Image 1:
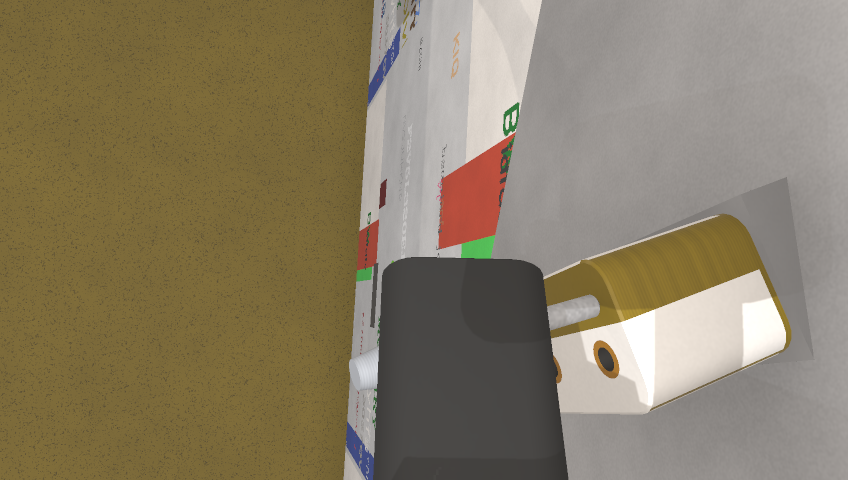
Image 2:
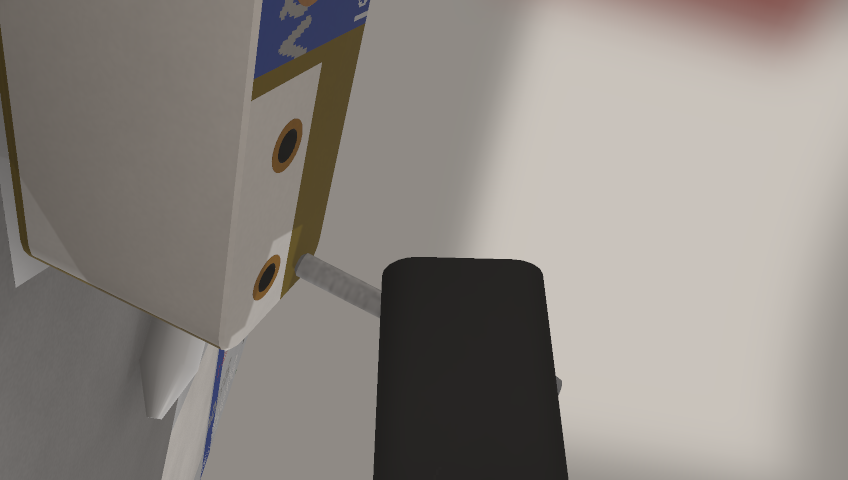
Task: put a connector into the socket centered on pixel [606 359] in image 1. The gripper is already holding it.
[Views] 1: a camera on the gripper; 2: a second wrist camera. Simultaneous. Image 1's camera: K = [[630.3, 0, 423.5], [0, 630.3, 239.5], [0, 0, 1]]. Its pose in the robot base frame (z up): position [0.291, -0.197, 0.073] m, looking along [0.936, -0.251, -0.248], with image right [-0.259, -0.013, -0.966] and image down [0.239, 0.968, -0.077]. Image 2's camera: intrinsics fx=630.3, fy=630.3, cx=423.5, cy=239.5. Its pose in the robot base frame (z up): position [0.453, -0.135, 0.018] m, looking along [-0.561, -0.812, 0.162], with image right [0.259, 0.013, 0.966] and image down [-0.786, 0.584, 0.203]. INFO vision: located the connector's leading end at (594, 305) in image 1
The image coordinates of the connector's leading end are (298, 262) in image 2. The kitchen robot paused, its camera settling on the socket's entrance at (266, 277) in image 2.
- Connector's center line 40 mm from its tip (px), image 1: (386, 365)
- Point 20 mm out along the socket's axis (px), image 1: (509, 398)
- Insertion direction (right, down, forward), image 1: [0.91, -0.27, 0.32]
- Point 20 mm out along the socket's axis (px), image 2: (393, 336)
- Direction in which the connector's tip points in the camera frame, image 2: [-0.89, -0.45, 0.02]
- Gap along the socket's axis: 0 mm
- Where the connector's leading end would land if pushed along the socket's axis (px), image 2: (297, 261)
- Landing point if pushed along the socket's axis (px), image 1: (596, 304)
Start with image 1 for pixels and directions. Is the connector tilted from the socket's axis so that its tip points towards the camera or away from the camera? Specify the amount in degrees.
Away, 6.5°
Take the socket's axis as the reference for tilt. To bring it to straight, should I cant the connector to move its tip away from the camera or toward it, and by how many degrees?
Tip toward the camera, 6.5°
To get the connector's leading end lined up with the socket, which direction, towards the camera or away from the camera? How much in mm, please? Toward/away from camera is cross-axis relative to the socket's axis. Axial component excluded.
Away, 4 mm
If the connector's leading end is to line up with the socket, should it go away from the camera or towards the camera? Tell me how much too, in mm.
Away, 4 mm
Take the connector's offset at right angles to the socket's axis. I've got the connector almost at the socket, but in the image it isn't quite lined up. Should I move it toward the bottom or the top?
bottom
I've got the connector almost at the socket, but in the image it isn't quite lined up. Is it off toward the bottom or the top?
top
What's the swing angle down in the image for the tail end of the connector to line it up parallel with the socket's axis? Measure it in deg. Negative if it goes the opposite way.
2.8
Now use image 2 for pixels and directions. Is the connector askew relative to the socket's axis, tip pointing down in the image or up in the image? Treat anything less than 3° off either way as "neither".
neither
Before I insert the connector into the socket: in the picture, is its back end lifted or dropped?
Dropped
